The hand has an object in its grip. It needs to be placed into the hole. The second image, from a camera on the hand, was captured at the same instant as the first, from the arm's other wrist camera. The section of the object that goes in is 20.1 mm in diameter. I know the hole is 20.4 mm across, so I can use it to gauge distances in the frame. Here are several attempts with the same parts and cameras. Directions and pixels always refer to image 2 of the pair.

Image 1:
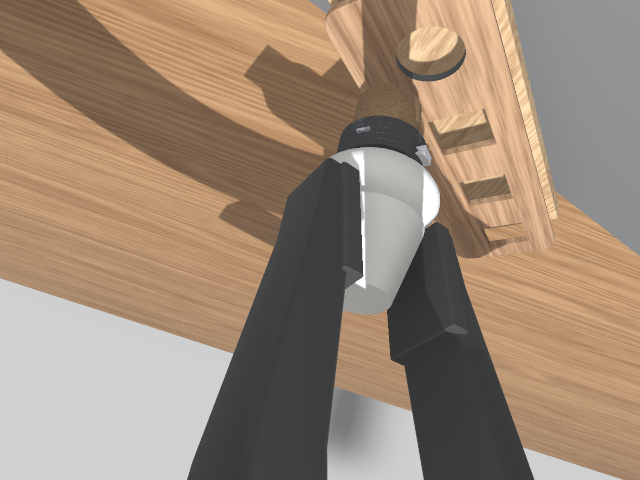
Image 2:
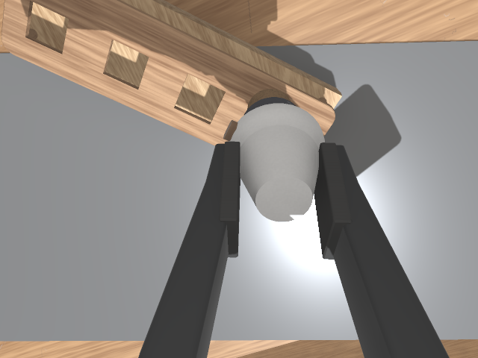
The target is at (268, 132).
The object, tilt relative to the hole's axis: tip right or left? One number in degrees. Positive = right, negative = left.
-6
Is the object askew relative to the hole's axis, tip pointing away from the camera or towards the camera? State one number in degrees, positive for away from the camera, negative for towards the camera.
1
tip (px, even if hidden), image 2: (269, 109)
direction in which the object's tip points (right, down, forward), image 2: [0.00, -0.56, 0.83]

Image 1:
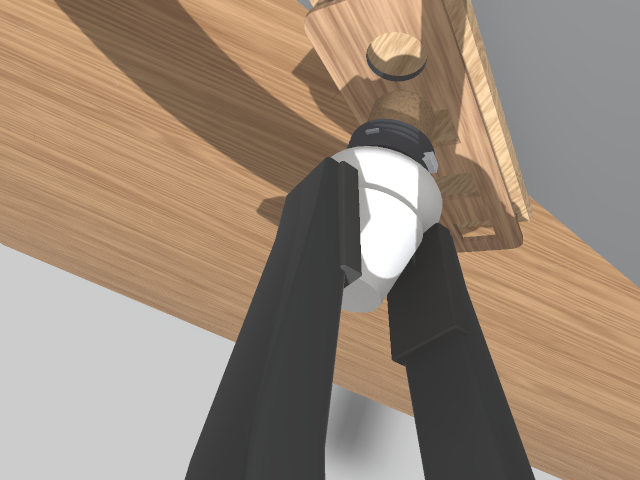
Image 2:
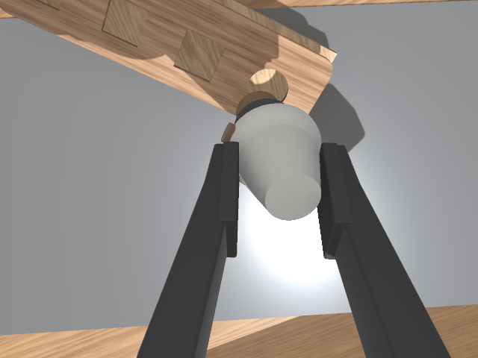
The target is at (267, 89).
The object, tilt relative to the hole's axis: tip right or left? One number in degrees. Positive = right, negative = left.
-8
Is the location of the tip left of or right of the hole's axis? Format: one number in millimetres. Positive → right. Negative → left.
-5.3
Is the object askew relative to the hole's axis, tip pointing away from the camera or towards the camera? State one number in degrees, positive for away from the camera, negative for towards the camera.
-2
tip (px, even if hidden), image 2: (258, 111)
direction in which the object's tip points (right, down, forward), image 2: [-0.12, -0.54, 0.83]

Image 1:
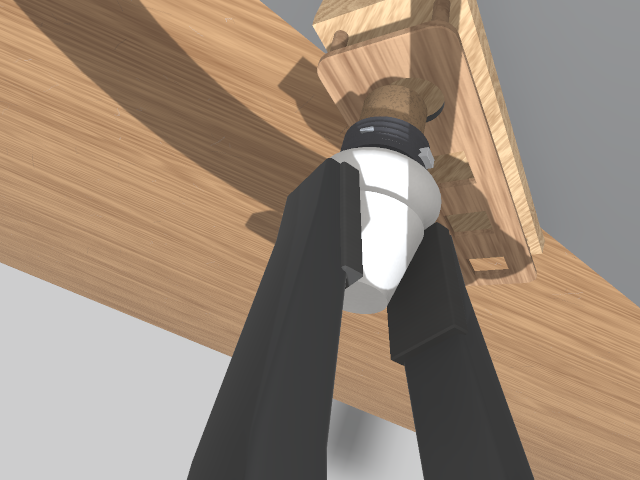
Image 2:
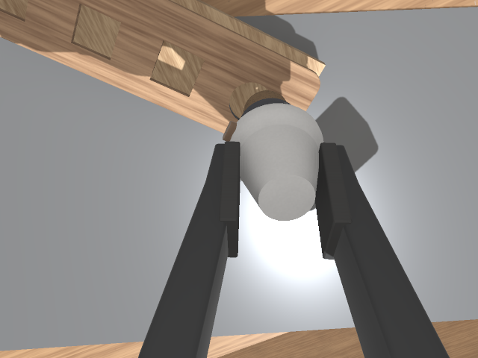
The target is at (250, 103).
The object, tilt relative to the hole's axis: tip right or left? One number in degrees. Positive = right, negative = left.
-4
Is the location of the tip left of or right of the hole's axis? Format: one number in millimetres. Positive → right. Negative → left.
6.6
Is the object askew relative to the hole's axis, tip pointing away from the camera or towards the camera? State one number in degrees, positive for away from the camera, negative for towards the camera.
0
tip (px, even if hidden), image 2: (265, 111)
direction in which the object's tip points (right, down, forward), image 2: [-0.04, -0.55, 0.84]
